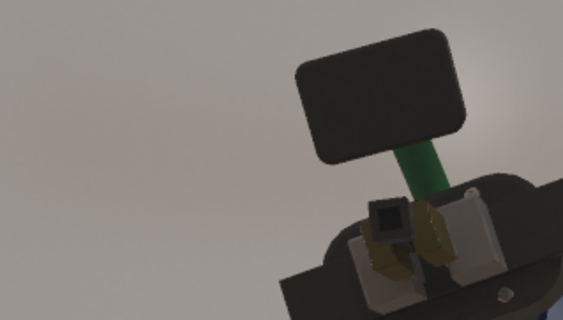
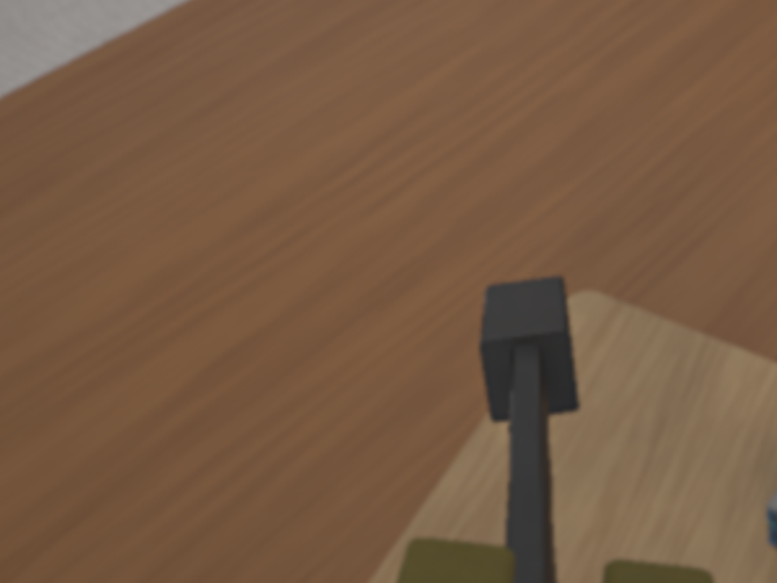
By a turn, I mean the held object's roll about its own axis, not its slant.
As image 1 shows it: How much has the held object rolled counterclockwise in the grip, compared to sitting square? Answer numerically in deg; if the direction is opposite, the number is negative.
-12
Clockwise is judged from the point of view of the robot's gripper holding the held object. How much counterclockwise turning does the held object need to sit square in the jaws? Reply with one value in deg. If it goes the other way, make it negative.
-12
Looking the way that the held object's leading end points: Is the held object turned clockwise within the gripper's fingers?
No
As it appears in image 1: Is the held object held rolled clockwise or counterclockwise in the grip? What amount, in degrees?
Clockwise, 12°
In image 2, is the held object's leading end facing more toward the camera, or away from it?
Away
